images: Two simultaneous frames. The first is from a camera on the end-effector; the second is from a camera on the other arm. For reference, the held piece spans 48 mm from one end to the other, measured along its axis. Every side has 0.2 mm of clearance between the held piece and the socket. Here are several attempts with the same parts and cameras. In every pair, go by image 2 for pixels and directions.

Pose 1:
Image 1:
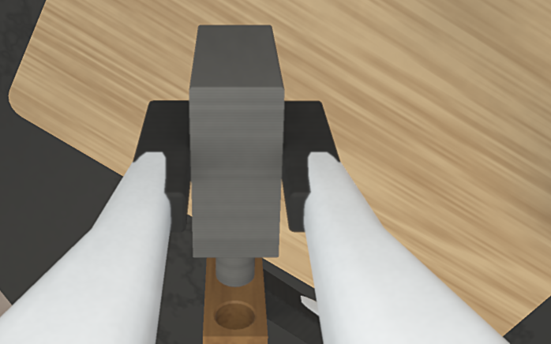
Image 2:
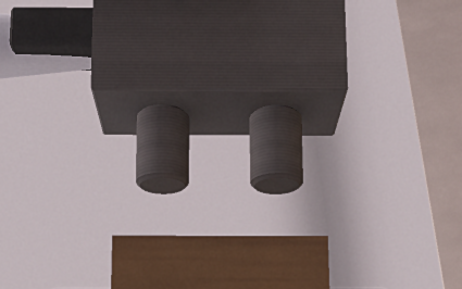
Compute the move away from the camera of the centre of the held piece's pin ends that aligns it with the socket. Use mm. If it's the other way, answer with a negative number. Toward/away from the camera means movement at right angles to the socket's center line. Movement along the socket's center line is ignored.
0

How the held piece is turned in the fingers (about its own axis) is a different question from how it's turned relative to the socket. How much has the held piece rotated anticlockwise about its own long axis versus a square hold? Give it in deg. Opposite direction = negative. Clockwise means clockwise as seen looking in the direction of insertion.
0
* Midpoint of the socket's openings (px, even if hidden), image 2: (219, 249)
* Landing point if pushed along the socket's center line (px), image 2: (219, 249)
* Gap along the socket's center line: 10 mm

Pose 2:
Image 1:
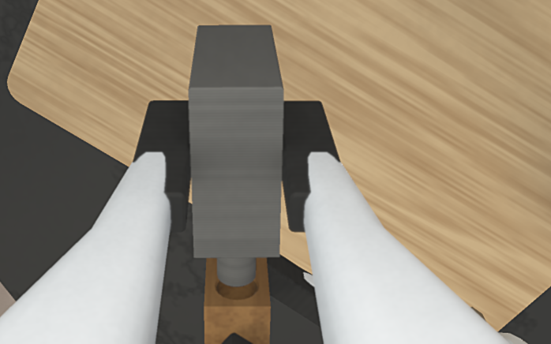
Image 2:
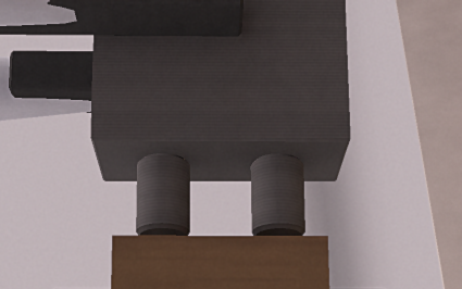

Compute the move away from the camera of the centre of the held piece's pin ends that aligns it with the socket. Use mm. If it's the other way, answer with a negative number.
0

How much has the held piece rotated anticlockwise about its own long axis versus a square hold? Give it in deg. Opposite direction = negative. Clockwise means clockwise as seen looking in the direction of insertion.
0
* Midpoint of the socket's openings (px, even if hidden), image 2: (219, 249)
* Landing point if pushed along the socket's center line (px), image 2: (220, 249)
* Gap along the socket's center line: 2 mm

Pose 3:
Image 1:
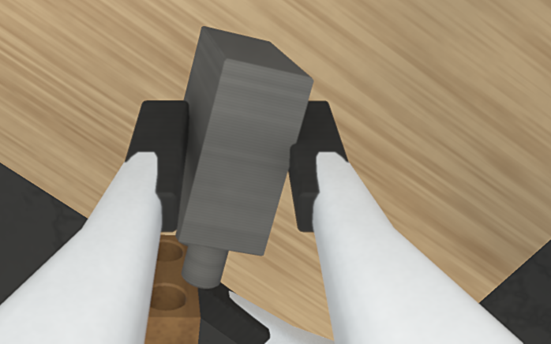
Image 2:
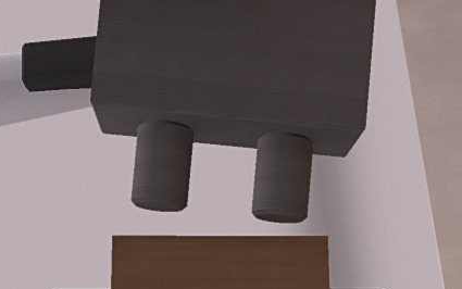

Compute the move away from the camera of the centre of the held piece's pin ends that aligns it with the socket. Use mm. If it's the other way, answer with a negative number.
7

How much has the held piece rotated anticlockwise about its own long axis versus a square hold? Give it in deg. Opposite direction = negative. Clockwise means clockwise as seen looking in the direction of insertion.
8
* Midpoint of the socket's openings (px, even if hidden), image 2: (219, 249)
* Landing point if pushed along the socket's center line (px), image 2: (219, 236)
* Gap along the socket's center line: 4 mm

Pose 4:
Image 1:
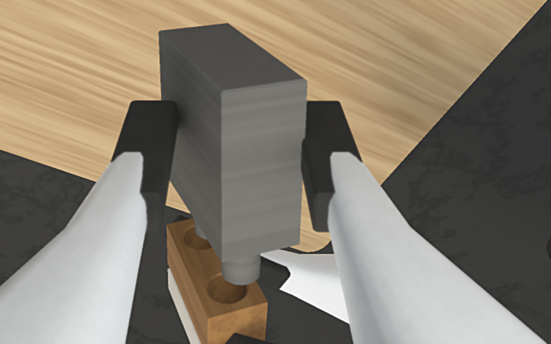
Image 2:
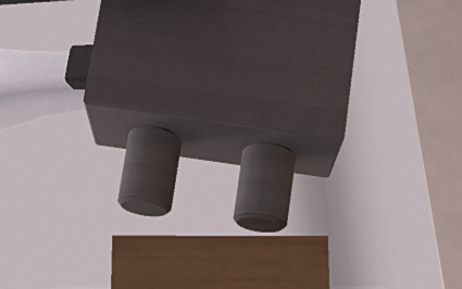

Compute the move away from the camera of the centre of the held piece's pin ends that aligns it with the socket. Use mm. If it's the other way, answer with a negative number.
2

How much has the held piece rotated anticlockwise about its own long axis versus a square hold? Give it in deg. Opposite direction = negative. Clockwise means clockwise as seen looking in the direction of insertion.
22
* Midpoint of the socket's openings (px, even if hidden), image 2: (219, 249)
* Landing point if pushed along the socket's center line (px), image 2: (201, 245)
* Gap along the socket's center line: 5 mm
